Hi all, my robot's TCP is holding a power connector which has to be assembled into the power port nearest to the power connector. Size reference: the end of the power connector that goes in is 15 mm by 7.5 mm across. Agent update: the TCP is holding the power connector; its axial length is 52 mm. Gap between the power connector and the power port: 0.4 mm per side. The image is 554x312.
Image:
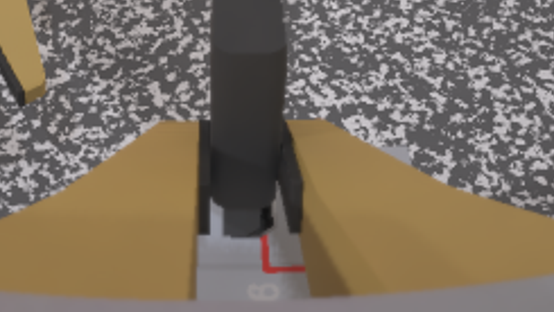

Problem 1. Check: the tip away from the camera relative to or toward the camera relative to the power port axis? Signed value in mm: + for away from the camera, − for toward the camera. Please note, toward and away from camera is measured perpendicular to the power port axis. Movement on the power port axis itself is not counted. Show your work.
Tip at x=240, y=208, power port at x=252, y=206
Gap along the axis ≈ 2.8 mm
Pushed straight in, it lands at x=239, y=216
Its miss has a component of 10.7 px toward the camera
Scale that way ≈ 3.67 px/mm
Offset = 10.7 / 3.67 = 2.9 mm
Answer: -2.9
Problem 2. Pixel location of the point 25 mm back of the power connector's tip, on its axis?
x=243, y=128
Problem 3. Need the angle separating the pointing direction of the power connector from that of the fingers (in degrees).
62°
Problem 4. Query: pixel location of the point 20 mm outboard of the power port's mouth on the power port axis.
x=256, y=145
